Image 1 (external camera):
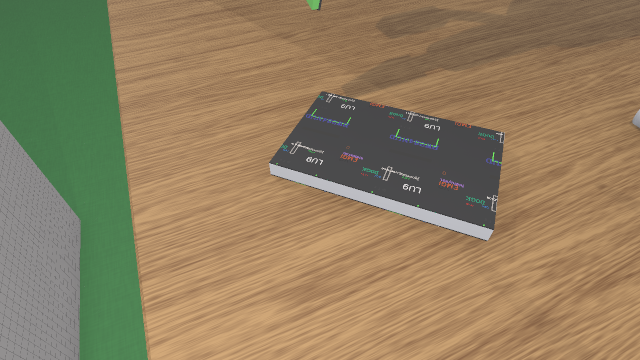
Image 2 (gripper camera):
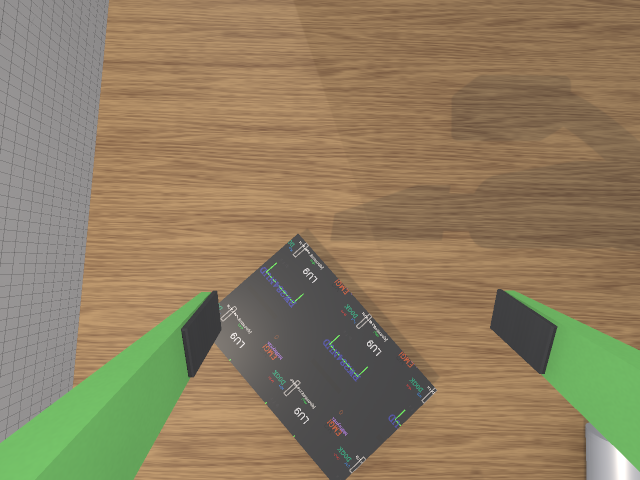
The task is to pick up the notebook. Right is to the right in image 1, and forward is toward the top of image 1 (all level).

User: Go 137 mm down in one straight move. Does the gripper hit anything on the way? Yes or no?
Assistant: Yes
